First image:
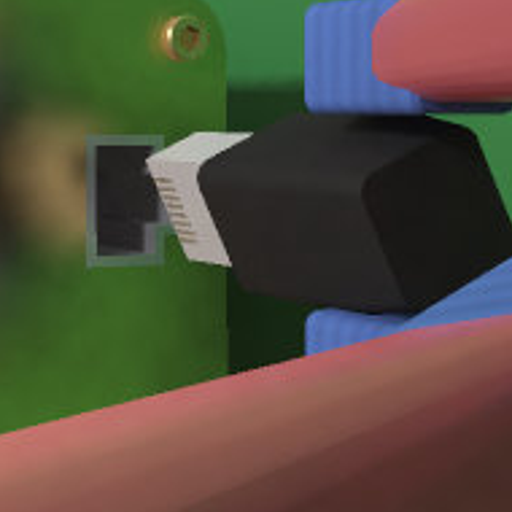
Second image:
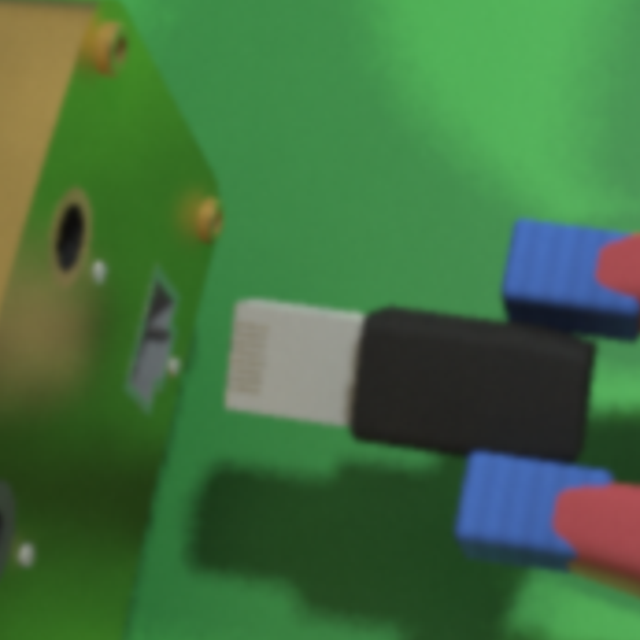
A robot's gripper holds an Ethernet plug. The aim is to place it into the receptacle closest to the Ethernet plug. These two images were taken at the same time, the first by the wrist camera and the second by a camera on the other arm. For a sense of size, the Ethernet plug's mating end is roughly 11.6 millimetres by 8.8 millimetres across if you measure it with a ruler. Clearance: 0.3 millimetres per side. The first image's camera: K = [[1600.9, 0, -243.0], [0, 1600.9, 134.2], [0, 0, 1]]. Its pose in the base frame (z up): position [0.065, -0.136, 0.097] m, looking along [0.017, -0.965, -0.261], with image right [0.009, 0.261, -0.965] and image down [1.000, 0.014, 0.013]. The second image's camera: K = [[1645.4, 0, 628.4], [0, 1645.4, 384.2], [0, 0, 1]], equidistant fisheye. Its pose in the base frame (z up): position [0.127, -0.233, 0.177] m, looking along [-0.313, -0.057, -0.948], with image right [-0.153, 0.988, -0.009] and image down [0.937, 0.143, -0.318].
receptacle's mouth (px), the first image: (125, 200)
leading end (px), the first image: (190, 195)
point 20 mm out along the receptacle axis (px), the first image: (223, 211)
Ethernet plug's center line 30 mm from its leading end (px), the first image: (371, 211)
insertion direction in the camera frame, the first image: [-0.26, -0.01, 0.97]
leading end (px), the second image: (238, 352)
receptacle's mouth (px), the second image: (152, 341)
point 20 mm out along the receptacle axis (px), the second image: (324, 366)
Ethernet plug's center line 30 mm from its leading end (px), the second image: (503, 390)
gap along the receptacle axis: 9 mm
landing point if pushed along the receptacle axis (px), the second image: (160, 341)
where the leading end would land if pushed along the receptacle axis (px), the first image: (146, 191)
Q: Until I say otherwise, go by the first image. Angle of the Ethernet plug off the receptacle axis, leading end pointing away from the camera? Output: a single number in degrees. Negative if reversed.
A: 0
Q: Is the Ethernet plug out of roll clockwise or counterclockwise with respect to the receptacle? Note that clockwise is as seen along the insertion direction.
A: counterclockwise
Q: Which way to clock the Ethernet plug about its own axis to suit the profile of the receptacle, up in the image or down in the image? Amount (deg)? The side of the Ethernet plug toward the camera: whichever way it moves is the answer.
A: up, 25°
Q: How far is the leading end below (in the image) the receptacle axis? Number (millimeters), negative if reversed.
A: -1
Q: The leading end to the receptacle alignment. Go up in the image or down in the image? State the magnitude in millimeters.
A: down, 1 mm
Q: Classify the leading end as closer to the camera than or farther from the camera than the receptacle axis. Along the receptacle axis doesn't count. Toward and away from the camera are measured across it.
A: farther
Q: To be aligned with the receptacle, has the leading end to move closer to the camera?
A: yes
